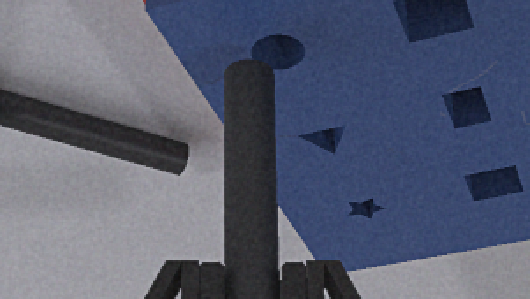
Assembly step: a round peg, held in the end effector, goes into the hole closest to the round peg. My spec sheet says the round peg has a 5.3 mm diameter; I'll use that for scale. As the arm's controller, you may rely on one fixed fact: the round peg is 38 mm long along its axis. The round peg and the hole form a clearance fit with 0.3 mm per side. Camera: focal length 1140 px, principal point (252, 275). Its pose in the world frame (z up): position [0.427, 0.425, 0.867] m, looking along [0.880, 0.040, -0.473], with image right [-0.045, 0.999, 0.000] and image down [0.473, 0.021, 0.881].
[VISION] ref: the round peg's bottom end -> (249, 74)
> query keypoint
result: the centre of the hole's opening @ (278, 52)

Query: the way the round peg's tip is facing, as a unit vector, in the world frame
[-0.02, -0.01, -1.00]
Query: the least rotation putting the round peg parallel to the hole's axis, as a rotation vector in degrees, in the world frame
[1, -1, 0]
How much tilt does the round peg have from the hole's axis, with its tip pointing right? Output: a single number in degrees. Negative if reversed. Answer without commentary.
-1
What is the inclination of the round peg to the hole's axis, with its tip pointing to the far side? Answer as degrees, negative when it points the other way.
-1
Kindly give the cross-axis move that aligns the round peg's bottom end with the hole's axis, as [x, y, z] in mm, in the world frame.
[0.5, 3.1, 0.0]
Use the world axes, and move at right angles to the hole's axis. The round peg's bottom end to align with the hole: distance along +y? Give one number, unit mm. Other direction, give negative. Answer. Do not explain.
3.1
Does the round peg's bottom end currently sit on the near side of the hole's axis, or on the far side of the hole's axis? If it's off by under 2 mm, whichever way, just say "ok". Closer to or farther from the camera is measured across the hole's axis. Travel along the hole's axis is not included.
ok
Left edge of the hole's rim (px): (250, 52)
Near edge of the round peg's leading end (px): (248, 59)
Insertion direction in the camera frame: [0.00, -0.88, 0.47]
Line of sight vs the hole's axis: 51°
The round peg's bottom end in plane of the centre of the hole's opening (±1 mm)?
No
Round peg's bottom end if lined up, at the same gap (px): (278, 78)
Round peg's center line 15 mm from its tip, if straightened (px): (248, 195)
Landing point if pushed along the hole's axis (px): (249, 48)
